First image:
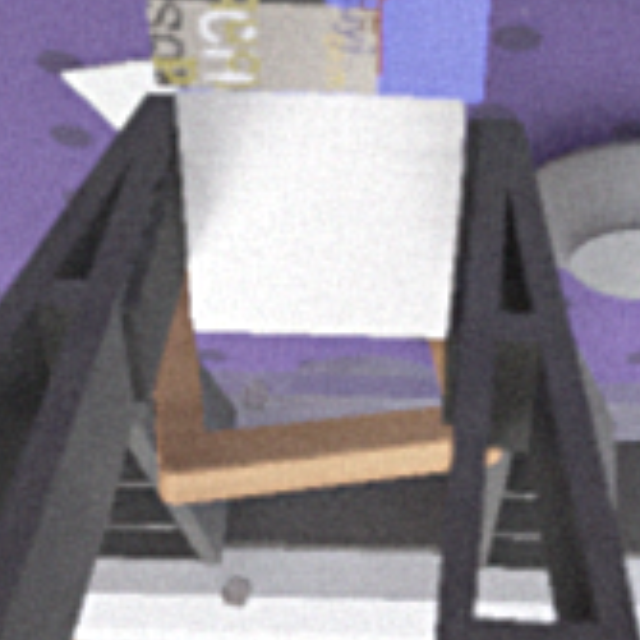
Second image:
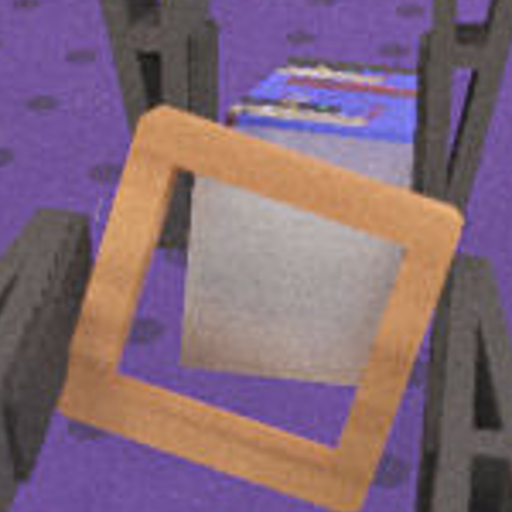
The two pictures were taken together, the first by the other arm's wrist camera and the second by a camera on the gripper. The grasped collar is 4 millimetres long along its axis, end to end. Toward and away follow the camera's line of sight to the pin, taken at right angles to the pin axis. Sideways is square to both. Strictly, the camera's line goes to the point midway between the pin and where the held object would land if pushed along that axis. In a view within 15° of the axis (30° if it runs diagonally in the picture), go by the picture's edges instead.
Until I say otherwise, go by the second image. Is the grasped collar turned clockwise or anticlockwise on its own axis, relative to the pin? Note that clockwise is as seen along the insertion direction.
Clockwise
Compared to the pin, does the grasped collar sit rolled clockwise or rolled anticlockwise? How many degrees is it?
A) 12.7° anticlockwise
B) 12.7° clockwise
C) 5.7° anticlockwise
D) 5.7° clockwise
B
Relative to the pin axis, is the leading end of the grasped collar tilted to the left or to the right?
Right
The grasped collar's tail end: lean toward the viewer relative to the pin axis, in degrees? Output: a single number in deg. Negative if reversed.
-1.9
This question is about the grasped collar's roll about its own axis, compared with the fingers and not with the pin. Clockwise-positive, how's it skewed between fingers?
+12.7°
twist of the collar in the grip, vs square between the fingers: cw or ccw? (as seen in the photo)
cw
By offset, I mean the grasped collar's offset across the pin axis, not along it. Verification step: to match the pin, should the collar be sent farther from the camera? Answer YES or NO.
NO
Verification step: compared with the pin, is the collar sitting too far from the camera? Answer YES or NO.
YES
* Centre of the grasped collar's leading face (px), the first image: (316, 325)
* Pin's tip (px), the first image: (335, 245)
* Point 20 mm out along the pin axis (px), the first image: (336, 387)
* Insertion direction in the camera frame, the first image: [0.06, -0.83, -0.56]
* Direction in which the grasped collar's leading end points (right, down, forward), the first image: [0.11, -0.81, -0.57]
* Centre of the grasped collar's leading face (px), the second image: (261, 305)
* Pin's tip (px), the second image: (293, 277)
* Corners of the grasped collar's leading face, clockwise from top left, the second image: (154, 101), (466, 210), (362, 500), (65, 395)
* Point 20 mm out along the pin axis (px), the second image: (269, 330)
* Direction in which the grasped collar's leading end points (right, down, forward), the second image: [0.07, -0.19, 0.98]
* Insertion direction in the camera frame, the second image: [0.02, -0.18, 0.98]
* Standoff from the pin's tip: 11 mm
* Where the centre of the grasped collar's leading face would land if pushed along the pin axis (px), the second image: (275, 277)
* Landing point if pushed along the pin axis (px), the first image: (314, 243)
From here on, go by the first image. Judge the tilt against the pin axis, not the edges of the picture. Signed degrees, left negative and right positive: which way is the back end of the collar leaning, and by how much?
-2.6°
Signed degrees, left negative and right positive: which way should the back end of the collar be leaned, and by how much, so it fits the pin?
+2.6°
